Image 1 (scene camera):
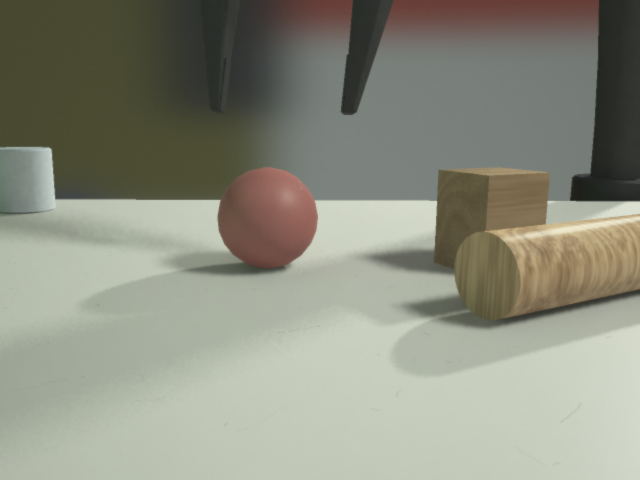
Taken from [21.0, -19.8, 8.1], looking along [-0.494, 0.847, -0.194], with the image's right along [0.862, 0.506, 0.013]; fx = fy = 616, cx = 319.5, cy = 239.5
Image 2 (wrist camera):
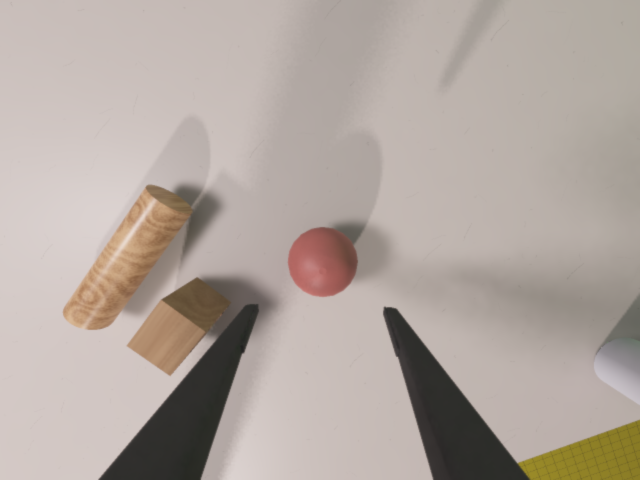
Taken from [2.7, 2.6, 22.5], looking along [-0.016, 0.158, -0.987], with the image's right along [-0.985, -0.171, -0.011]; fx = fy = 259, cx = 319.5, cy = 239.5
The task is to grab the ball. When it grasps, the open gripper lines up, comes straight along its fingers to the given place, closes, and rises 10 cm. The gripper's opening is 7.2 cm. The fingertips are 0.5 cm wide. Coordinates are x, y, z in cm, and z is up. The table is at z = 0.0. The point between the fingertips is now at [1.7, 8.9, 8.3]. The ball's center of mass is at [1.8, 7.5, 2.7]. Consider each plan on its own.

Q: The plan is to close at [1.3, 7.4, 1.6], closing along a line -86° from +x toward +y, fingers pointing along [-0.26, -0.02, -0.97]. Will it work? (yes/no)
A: yes

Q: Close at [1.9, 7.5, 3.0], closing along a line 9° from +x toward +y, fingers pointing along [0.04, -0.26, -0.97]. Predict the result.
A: It's held firmly, and lifts cleanly.

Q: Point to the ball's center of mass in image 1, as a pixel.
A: [267, 218]

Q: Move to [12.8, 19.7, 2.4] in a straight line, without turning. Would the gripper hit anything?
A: Yes.

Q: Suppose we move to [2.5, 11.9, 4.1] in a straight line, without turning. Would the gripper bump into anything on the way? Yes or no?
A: No

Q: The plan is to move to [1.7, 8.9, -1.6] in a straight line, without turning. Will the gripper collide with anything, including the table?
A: Yes

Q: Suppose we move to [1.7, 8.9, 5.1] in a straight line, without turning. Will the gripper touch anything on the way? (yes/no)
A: no
